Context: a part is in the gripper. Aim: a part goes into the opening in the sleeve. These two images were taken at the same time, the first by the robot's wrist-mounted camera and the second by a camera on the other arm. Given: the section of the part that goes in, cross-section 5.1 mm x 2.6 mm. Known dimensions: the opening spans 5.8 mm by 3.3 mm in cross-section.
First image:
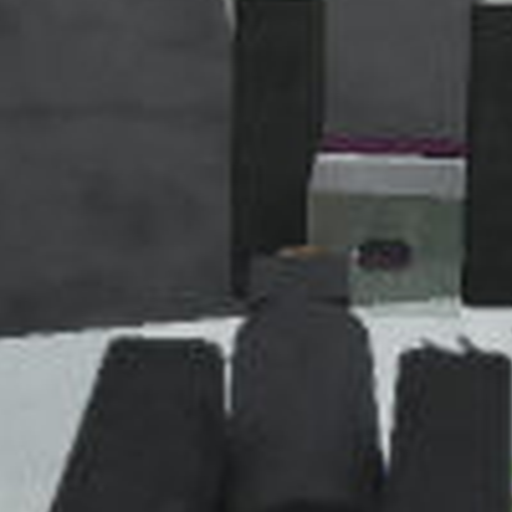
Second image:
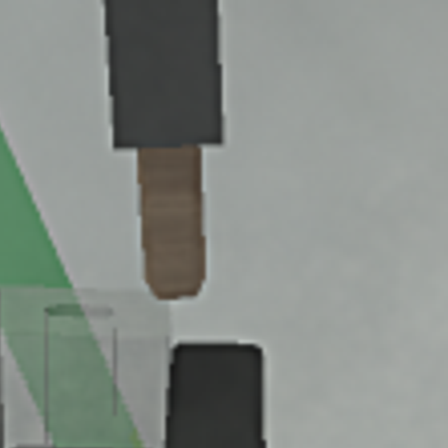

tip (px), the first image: (301, 256)
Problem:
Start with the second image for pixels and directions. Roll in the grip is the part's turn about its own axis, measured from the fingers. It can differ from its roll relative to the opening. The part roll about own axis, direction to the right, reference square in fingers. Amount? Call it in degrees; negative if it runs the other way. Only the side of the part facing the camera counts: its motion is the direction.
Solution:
3
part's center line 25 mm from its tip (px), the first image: (302, 342)
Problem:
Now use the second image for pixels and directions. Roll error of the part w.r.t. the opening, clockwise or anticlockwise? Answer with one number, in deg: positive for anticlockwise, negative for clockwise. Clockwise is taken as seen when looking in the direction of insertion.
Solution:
3
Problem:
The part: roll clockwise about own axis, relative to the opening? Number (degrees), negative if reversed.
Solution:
-3
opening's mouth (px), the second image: (80, 311)
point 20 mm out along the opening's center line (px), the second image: (81, 68)
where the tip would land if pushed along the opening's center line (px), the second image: (175, 315)
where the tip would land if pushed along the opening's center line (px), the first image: (302, 250)
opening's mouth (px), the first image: (384, 256)
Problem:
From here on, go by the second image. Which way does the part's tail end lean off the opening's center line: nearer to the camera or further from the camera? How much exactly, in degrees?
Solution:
0°
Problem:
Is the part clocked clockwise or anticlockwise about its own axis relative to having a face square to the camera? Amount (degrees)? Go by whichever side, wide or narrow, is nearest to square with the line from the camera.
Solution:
Can't tell exactly from this view: somewhere between 25° clockwise and 6° anticlockwise. I'd look again from closer, or from another side.
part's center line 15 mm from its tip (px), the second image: (166, 115)
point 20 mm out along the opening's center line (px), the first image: (376, 323)
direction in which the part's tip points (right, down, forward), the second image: [0.03, 0.93, 0.37]
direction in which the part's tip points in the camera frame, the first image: [-0.10, -0.36, 0.93]
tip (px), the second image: (176, 295)
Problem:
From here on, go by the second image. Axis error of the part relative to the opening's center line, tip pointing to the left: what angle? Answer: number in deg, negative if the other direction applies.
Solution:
-5
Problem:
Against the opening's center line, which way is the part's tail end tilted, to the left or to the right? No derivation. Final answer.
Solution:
left
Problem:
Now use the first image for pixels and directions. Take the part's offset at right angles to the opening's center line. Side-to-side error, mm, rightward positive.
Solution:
-8 mm
